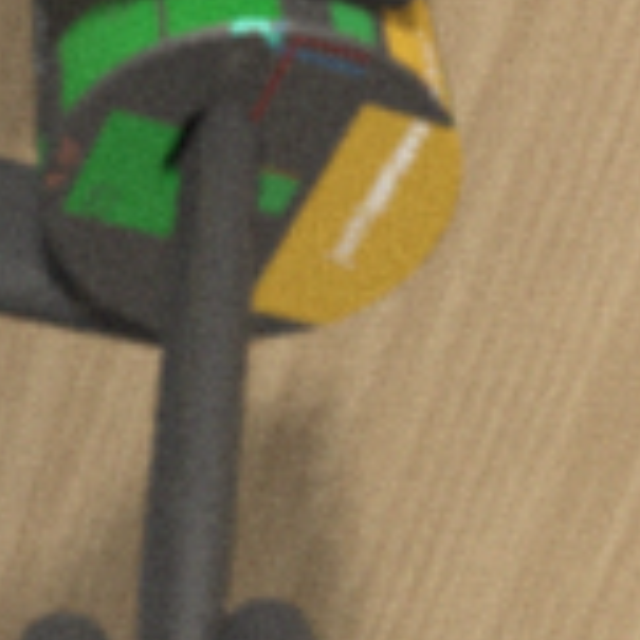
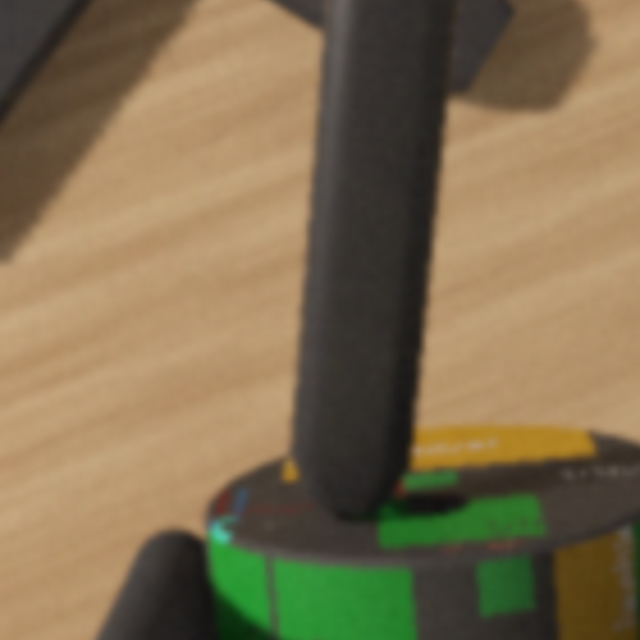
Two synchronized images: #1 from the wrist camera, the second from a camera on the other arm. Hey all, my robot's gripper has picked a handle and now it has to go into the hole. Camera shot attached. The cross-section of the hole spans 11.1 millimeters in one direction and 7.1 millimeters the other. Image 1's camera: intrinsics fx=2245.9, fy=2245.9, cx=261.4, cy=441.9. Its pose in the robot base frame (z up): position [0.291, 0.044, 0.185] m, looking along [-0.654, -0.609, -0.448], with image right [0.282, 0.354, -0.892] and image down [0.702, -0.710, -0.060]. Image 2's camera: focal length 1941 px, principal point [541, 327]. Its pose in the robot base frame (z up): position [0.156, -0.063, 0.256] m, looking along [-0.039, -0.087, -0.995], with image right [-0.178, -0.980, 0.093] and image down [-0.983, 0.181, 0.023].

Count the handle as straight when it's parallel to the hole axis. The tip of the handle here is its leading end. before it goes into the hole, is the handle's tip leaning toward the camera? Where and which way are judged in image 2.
no
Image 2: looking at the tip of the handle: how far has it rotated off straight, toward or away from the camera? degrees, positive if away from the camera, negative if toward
+4.9°
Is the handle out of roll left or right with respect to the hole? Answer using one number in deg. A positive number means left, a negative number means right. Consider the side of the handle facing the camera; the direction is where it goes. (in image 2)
1.8
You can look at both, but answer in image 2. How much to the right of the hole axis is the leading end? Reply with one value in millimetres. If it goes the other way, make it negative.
-4.4
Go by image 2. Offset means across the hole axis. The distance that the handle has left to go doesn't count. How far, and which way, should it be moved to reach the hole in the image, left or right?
4.4 mm right
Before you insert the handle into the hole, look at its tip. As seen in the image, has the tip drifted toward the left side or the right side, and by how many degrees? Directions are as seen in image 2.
The left side, 9.5 degrees
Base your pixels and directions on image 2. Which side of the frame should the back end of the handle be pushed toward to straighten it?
Left
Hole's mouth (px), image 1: [207, 153]
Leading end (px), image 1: [223, 122]
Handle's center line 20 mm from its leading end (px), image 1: [208, 298]
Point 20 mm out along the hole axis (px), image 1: [224, 308]
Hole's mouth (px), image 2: [401, 507]
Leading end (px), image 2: [346, 504]
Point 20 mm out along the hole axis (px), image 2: [381, 262]
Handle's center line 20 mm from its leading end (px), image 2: [368, 262]
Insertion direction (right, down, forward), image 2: [0.06, 0.98, 0.20]
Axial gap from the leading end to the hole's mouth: 0.7 mm
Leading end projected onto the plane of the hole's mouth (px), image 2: [347, 513]
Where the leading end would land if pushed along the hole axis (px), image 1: [223, 117]
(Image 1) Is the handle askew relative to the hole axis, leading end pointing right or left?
Right
